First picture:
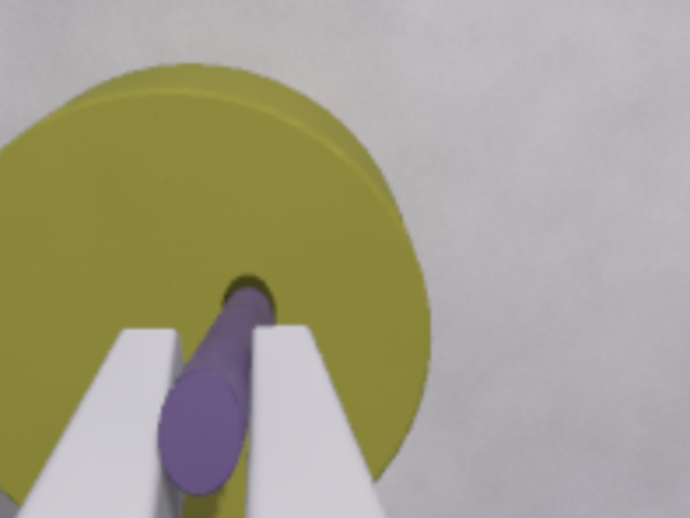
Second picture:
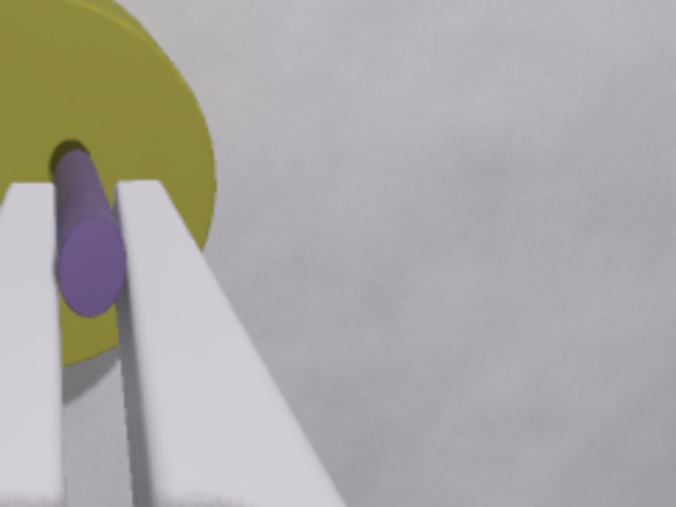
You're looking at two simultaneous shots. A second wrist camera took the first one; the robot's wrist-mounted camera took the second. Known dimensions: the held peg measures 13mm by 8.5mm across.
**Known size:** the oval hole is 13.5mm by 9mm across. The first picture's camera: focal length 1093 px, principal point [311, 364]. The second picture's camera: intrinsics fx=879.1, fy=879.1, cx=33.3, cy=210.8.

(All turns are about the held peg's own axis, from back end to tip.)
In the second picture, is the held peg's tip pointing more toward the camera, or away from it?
away

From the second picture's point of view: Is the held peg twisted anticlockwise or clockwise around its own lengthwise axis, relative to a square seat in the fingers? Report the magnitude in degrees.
6° clockwise
